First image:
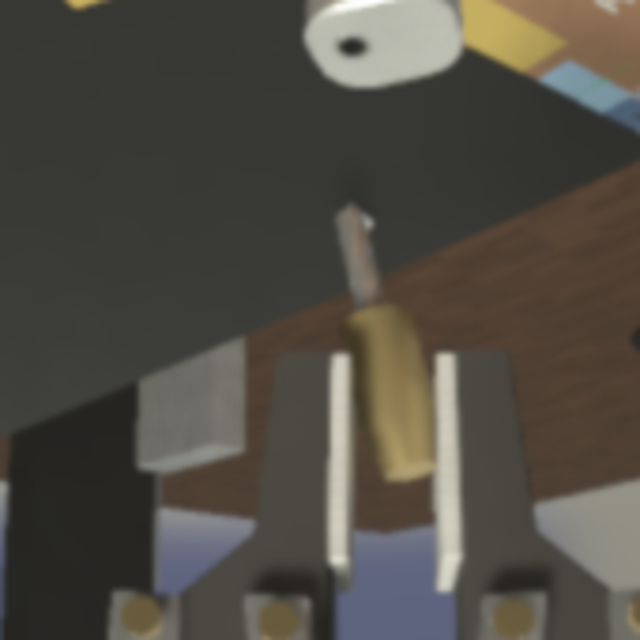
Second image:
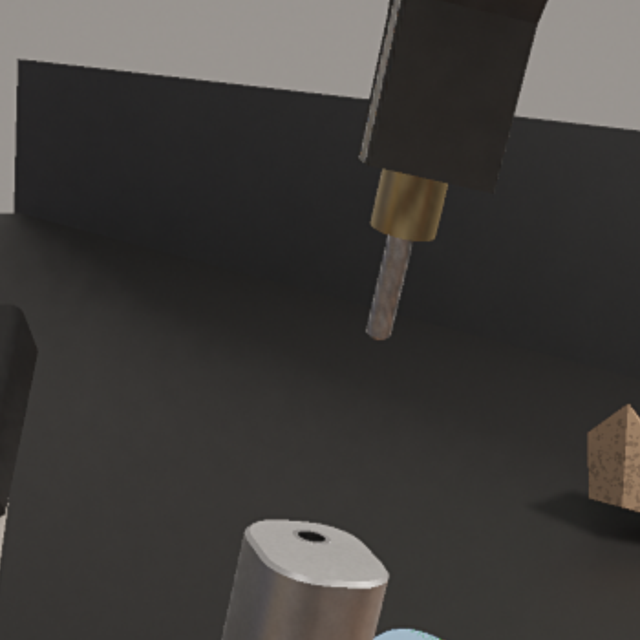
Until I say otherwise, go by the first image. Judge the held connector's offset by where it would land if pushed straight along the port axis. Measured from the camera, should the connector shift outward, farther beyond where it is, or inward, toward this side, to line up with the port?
Outward

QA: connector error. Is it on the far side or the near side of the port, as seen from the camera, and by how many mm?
Near side, 3.2 mm

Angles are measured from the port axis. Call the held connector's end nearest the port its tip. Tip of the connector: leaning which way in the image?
Left

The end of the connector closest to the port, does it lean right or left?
It leans left.

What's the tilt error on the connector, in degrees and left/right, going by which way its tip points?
12° left
